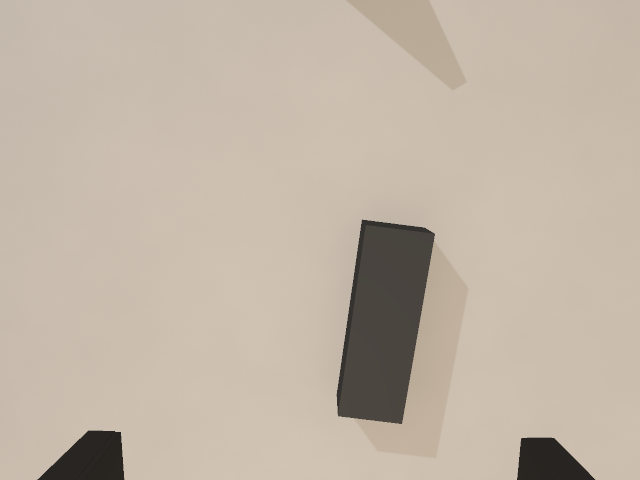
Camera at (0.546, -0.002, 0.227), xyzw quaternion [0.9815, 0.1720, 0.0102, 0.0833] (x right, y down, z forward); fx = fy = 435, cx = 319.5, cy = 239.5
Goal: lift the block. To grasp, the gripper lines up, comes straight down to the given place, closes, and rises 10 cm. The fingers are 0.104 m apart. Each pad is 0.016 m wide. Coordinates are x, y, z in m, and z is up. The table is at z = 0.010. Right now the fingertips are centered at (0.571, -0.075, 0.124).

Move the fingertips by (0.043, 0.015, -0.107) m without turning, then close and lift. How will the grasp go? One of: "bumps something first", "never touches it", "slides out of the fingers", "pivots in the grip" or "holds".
holds

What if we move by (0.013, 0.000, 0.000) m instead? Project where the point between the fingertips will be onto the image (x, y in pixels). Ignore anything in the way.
(365, 476)
